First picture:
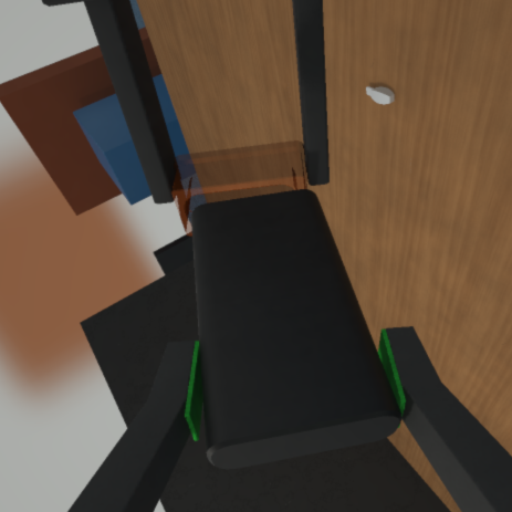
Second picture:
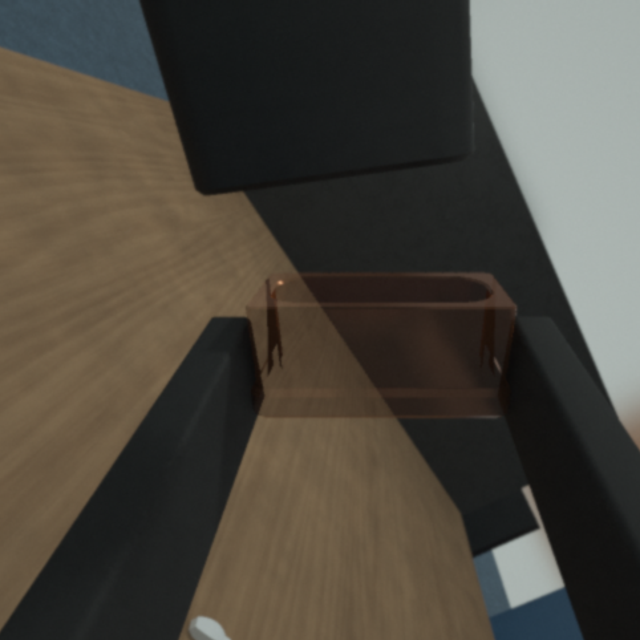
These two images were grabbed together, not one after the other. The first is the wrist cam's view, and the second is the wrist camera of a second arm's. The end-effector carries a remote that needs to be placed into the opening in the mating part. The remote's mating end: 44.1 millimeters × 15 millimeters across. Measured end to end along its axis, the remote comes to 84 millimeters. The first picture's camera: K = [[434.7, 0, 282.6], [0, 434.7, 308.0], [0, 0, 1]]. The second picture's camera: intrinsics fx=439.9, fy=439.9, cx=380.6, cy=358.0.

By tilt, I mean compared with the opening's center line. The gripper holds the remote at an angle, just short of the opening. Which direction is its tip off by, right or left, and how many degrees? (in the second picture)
Right, 7 degrees

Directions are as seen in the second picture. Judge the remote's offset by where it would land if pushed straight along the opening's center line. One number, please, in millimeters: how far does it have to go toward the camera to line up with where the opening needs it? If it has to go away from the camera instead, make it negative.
-14.0 mm

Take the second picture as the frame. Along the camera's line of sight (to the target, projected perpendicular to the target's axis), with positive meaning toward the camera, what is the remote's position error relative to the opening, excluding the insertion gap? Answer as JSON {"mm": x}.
{"mm": 14.0}

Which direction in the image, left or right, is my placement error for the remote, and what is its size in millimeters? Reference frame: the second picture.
Left, 8.1 mm

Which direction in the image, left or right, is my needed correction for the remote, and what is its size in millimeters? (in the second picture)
Right, 8.1 mm
